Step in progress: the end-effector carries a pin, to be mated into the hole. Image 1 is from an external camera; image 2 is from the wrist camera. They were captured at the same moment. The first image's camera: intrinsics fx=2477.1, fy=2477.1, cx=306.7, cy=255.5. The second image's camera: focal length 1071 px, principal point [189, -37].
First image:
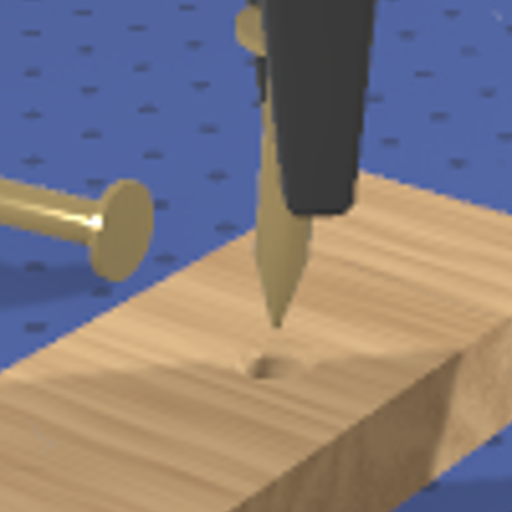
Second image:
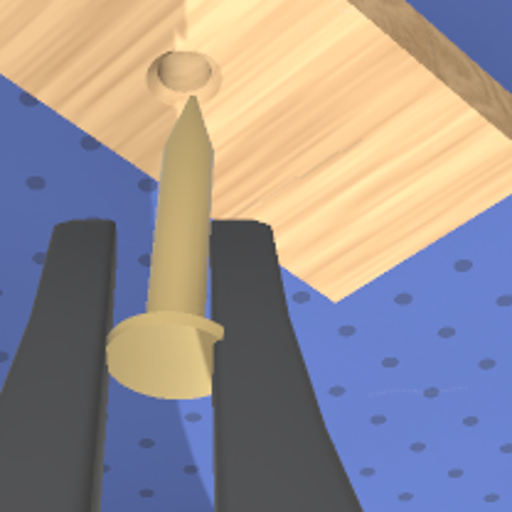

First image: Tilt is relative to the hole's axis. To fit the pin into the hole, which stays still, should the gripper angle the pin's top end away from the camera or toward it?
Angle the top end 2.9 degrees away from the camera.
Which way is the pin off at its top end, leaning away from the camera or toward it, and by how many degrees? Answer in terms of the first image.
Toward the camera, 2.9°
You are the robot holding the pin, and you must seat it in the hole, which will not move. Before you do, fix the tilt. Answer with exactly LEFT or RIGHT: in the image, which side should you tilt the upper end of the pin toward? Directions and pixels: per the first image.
LEFT
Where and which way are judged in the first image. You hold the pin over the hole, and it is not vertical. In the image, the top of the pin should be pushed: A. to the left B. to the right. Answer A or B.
A
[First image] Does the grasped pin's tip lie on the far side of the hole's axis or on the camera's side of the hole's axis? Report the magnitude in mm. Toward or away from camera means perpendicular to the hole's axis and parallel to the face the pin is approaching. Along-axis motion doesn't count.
0.8 mm to the far side
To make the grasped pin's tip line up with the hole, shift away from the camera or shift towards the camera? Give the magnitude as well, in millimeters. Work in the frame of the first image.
0.8 mm towards
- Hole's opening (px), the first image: [275, 358]
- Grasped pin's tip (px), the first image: [276, 327]
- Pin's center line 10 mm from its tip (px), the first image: [284, 218]
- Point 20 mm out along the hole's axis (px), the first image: [271, 131]
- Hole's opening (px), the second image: [184, 79]
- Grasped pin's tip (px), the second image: [192, 97]
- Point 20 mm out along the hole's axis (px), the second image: [183, 244]
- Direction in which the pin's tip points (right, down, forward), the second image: [0.06, -0.62, 0.78]
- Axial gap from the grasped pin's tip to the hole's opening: 2.5 mm
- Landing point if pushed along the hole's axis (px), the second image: [192, 80]
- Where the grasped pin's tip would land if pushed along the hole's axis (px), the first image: [276, 353]
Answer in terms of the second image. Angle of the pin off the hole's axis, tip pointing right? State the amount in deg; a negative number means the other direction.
3.4
